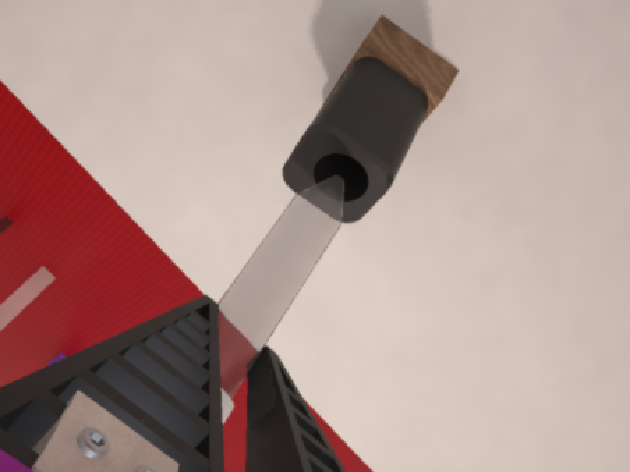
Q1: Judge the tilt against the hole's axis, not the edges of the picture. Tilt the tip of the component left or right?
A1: Left
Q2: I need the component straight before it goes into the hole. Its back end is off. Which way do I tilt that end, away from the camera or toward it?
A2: Toward the camera.
